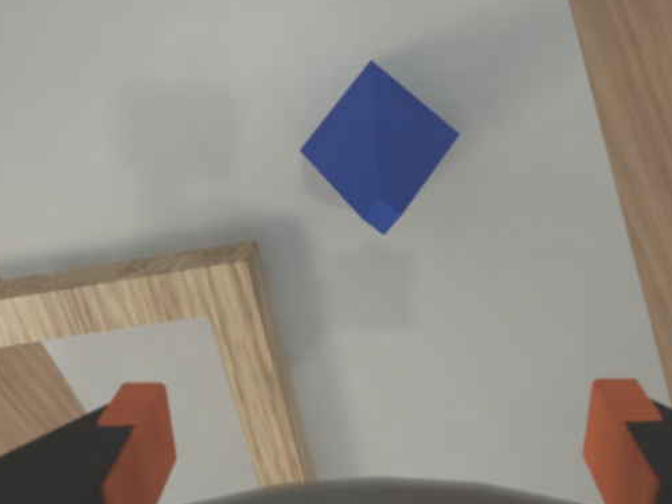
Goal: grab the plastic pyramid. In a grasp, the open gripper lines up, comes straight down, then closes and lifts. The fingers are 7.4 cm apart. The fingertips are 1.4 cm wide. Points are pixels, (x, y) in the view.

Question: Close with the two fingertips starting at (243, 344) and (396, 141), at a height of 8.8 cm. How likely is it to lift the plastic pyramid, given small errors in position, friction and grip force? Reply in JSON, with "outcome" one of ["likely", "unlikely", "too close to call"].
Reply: {"outcome": "too close to call"}
